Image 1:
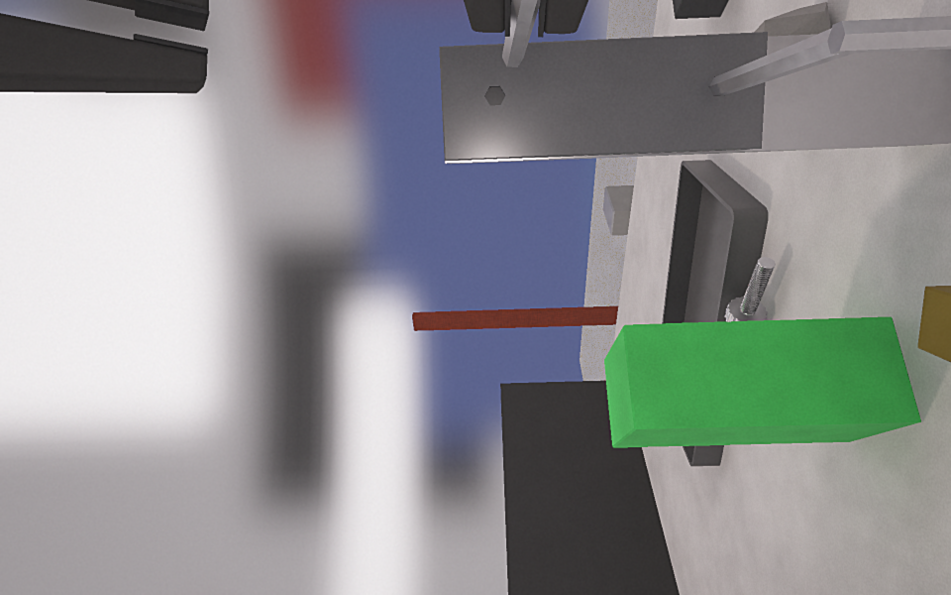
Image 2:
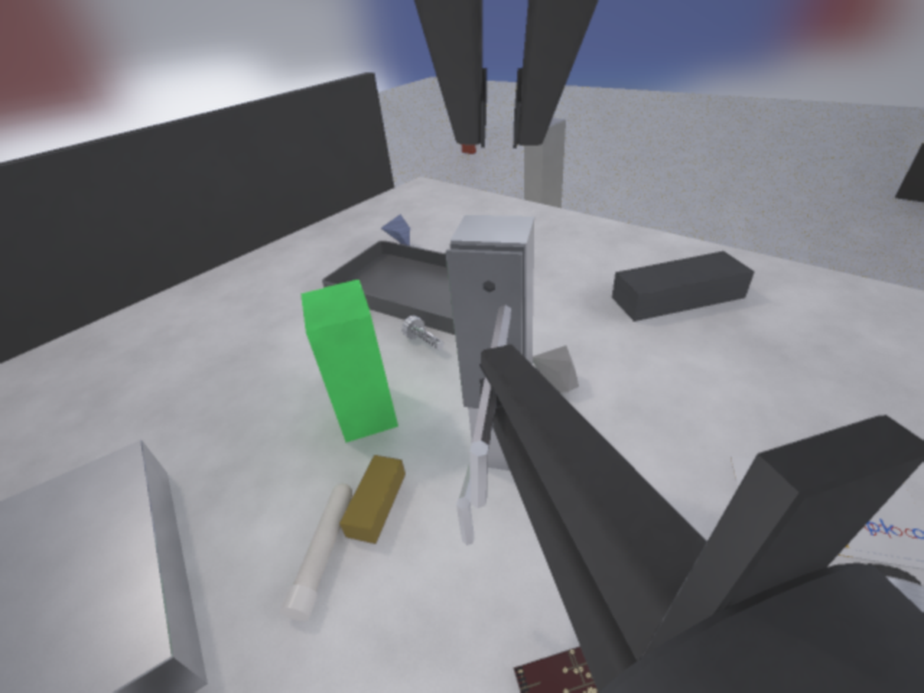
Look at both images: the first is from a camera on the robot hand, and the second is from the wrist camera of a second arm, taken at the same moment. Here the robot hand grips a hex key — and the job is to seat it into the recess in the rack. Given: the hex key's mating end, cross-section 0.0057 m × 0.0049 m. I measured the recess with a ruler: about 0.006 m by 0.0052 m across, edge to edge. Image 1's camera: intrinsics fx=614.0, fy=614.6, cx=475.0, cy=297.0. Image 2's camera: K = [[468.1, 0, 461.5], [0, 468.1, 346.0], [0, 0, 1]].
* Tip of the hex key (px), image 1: (512, 57)
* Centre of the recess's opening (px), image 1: (495, 95)
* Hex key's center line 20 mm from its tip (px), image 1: (517, 35)
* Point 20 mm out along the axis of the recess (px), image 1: (495, 86)
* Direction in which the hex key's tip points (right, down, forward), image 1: [0.00, -0.13, 0.99]
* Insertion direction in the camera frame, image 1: [0.02, -0.20, 0.98]
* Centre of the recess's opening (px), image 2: (488, 286)
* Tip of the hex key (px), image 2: (505, 310)
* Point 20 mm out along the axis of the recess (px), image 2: (478, 313)
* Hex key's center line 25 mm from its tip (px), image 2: (497, 350)
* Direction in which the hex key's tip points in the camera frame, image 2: [0.17, -0.65, 0.74]
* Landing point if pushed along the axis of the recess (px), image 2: (508, 297)
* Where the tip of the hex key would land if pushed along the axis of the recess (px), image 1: (511, 63)
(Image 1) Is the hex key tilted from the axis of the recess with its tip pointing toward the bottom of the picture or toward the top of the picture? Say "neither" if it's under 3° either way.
Down
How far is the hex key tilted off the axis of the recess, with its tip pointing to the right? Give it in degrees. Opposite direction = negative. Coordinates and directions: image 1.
-1
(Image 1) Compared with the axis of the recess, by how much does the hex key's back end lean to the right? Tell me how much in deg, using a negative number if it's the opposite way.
1
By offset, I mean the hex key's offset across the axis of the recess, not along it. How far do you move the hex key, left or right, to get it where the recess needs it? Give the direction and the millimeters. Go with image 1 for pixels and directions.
5 mm left
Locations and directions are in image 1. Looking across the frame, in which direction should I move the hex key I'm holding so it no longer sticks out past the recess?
To the left.
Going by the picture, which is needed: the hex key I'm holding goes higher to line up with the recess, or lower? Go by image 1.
lower
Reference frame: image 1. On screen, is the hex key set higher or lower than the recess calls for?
higher
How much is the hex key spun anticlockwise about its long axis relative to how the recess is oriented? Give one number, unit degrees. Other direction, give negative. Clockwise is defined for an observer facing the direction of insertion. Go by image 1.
-4
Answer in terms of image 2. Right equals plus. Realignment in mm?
-9 mm
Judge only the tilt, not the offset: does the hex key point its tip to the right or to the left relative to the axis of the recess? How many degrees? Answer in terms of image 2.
4° left
